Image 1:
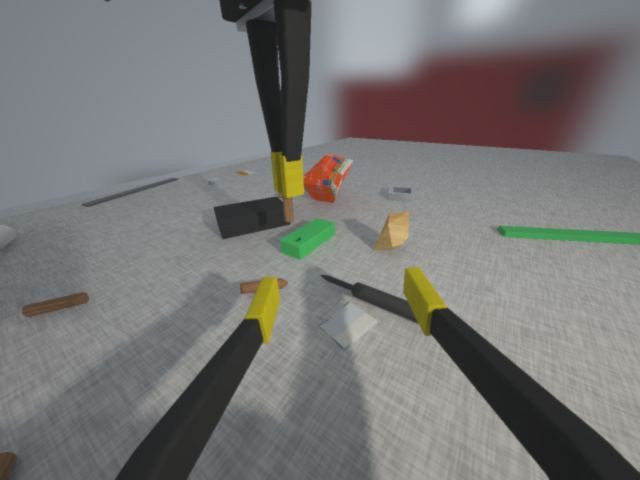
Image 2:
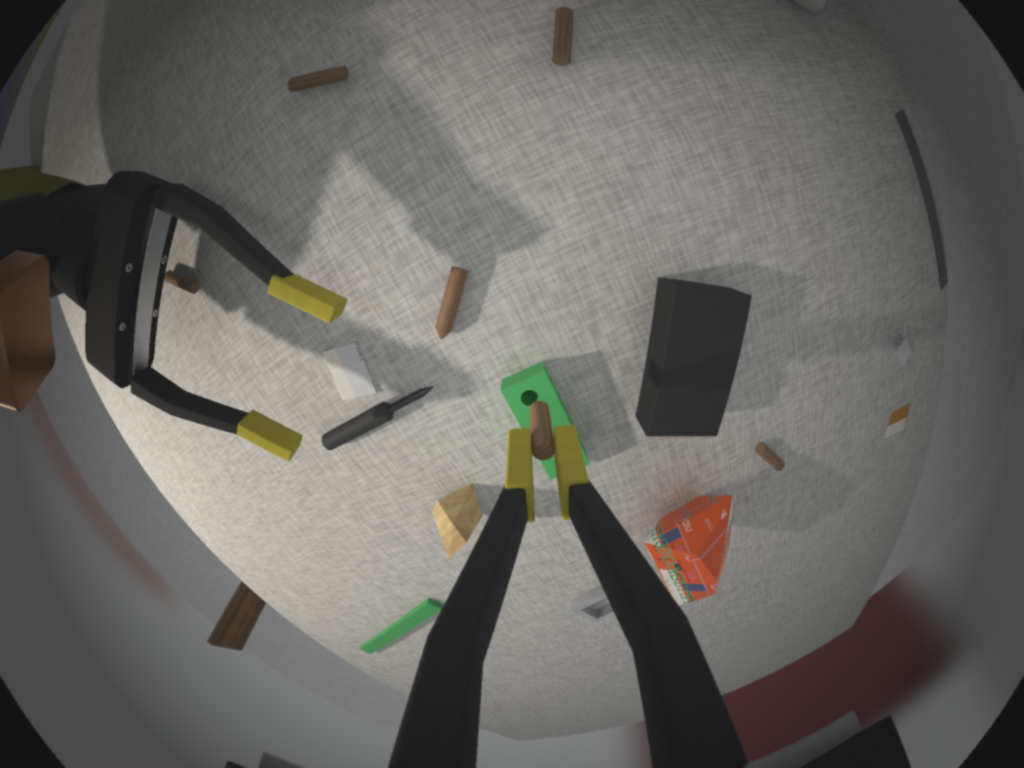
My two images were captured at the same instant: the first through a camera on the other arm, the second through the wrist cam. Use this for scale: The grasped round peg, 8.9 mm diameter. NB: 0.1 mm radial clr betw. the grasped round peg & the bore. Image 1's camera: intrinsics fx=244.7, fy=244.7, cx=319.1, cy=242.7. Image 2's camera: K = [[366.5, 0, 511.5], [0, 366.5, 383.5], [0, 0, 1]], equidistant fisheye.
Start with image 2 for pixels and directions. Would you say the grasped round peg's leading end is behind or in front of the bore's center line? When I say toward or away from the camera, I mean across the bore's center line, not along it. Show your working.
Image 2: tip at (539, 408), bore at (529, 398)
Image 1: tip at (289, 220), bore at (296, 239)
Let g be the gap along the axis, d the offset away from image 2's camera, and s the offset to the right in image 2
s ≈ 4.3 mm
In image 2 it looks 5.0 mm out along the axis: 0.44 g + 0.9 d - 0.02 s = 5.0
In image 1 it looks 18.1 mm out along the axis: 0.88 g + 0.22 d + 0.43 s = 18.1
Solving: g = 19.4 mm, d = -3.8 mm
Answer: In front
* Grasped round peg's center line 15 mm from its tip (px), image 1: (288, 205)
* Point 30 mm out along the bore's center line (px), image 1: (294, 210)
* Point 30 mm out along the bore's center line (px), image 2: (531, 428)
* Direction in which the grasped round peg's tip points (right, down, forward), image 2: [0.02, -0.41, 0.91]
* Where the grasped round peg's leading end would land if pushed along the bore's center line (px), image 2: (537, 390)
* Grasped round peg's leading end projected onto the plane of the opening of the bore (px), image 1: (290, 238)
